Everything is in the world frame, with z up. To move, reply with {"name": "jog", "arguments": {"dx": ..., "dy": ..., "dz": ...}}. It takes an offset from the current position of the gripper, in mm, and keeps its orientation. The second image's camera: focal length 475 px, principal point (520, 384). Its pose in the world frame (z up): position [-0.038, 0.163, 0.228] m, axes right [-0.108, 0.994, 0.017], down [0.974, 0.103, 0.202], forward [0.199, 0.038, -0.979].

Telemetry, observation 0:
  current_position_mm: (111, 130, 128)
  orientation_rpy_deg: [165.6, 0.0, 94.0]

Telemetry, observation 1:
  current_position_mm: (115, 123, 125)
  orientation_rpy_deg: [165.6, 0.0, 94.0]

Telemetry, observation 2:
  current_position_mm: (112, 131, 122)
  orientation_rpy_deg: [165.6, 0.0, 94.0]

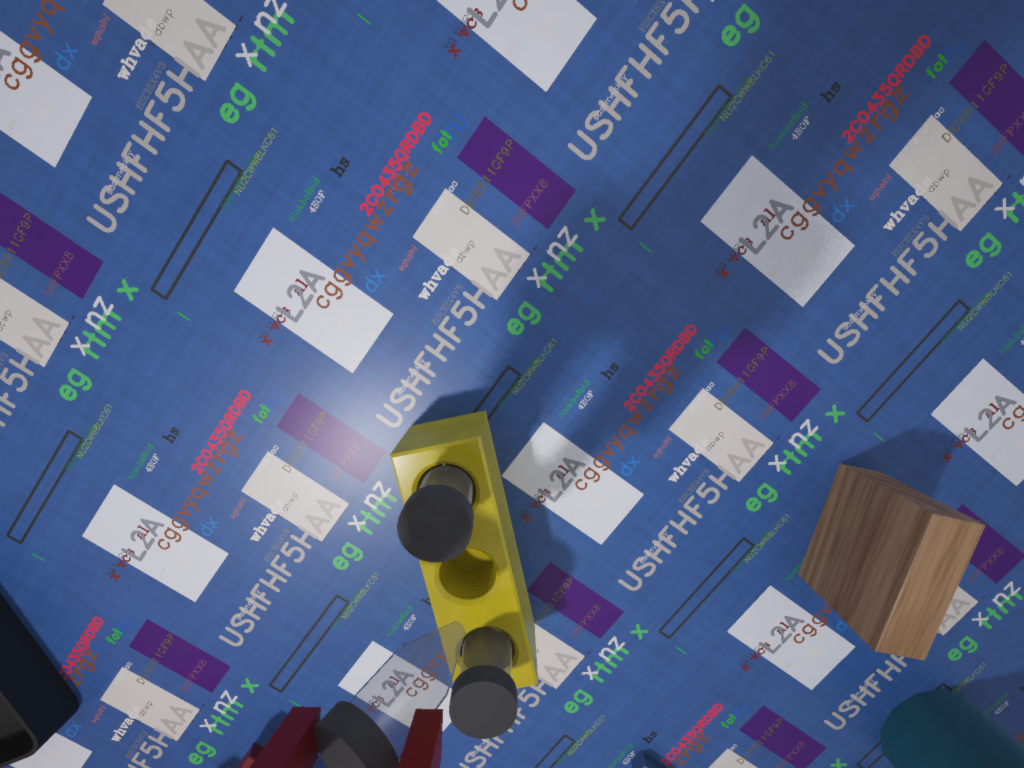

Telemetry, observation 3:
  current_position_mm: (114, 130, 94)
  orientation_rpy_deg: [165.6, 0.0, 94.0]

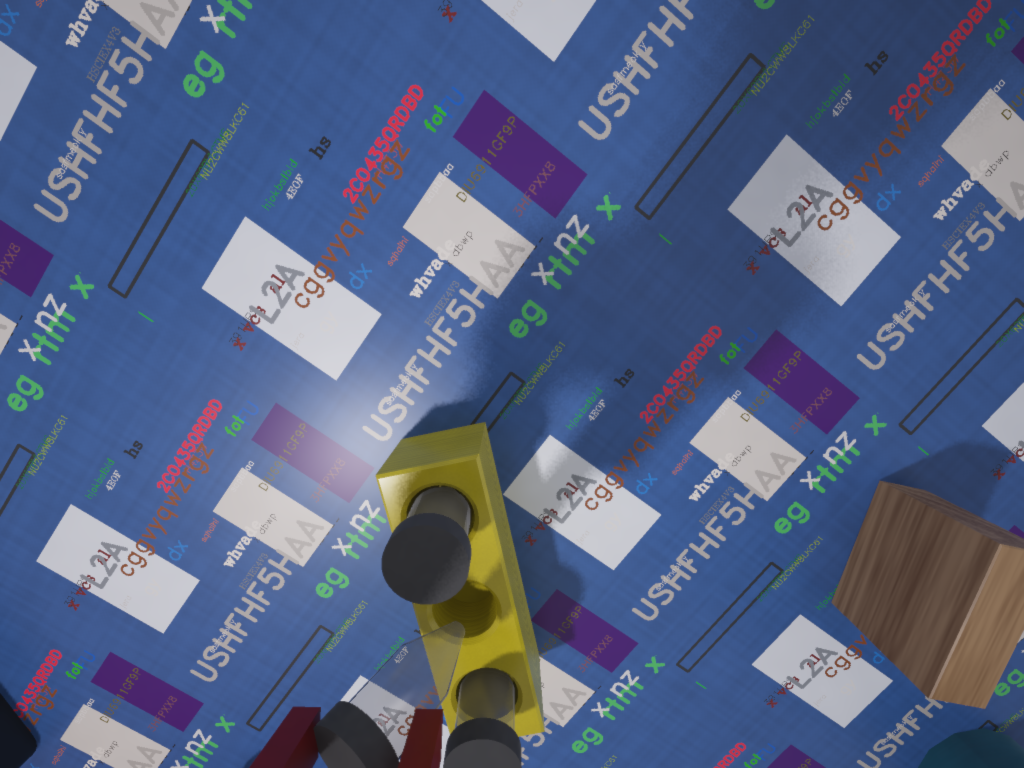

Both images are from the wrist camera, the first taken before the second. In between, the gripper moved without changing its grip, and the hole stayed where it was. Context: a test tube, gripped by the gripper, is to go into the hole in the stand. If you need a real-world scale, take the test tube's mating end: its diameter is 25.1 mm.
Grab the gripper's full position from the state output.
(114, 130, 94)

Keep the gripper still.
{"name": "jog", "arguments": {"dx": 0, "dy": 0, "dz": 0}}
